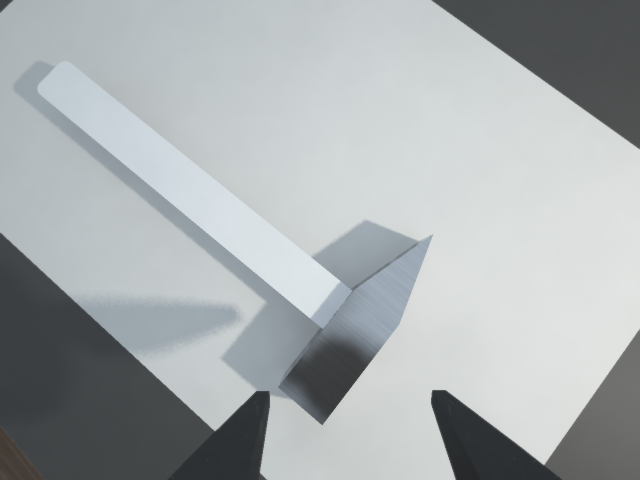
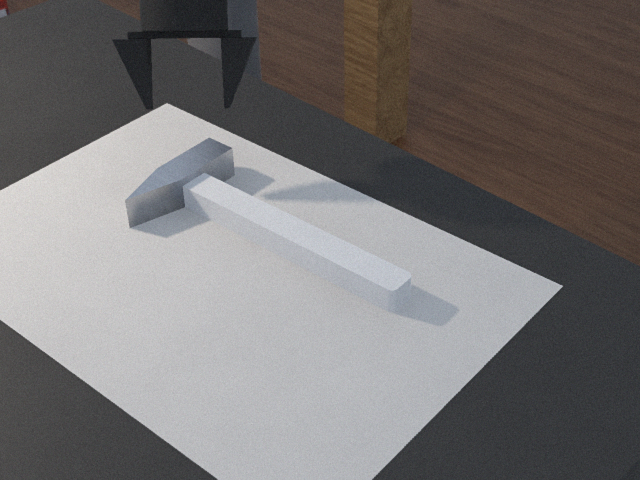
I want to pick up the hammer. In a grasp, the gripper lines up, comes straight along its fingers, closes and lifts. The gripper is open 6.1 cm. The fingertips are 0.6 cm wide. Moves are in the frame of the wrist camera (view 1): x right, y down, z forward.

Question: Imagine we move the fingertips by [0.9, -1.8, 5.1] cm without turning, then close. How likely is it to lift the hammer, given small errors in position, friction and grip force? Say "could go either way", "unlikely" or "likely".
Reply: unlikely
